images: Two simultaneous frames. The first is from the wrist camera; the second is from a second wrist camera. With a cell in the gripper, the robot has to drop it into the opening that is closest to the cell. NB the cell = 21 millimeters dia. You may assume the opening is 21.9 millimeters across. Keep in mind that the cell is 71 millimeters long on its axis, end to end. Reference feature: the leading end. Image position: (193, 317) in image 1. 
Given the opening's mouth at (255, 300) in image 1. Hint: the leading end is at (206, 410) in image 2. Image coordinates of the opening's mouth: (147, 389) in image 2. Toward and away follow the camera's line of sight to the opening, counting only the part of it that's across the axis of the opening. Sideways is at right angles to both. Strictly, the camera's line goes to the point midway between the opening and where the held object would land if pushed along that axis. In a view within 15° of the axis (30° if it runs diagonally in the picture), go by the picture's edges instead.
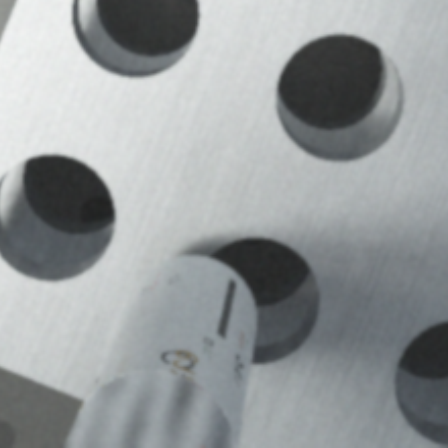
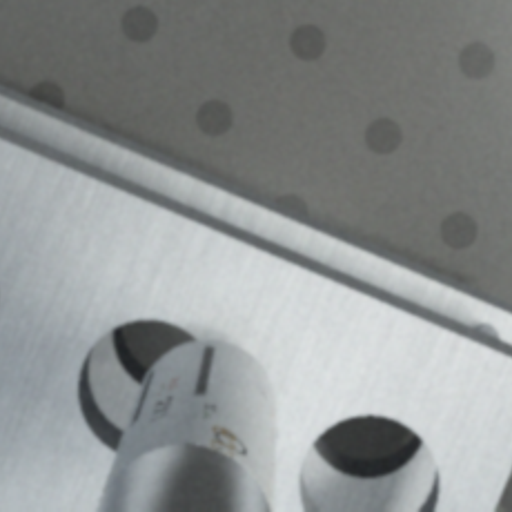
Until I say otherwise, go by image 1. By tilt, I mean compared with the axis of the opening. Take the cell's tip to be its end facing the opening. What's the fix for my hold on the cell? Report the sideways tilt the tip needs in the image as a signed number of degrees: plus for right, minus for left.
-3°

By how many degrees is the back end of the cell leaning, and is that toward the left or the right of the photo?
3°, toward the left.

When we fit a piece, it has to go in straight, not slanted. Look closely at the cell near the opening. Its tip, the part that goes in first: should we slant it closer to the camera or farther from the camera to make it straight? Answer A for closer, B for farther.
B

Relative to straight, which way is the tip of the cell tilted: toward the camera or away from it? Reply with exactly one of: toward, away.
toward
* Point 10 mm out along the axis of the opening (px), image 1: (254, 328)
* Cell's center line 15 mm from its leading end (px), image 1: (177, 368)
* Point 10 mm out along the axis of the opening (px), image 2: (133, 421)
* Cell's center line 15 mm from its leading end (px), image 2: (197, 459)
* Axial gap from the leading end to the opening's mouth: 6 mm
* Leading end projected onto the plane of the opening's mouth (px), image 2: (212, 391)
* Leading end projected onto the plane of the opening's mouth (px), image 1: (196, 300)

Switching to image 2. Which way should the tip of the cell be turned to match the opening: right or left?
Right

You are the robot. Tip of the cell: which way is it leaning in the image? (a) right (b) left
b
